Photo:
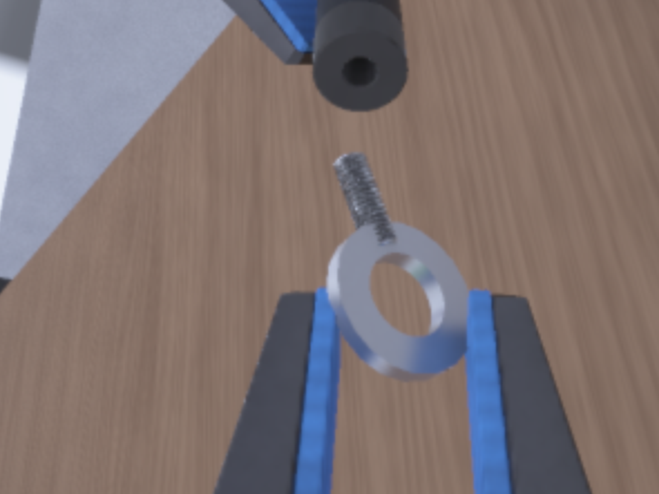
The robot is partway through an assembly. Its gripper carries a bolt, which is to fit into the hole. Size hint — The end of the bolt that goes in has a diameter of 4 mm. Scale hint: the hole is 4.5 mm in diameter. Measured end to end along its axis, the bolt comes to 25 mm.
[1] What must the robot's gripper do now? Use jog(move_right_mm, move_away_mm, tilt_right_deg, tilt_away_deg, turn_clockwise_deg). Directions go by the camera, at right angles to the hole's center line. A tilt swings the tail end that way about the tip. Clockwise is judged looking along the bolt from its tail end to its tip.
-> jog(1.5, -0.6, -19, -30, 0)
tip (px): (349, 160)
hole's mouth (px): (360, 72)
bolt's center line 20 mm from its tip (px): (413, 331)
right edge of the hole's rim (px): (377, 72)
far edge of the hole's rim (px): (360, 87)
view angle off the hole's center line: 30°
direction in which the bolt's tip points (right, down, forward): [-0.33, -0.80, 0.51]
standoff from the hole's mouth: 18.8 mm
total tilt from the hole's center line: 35°
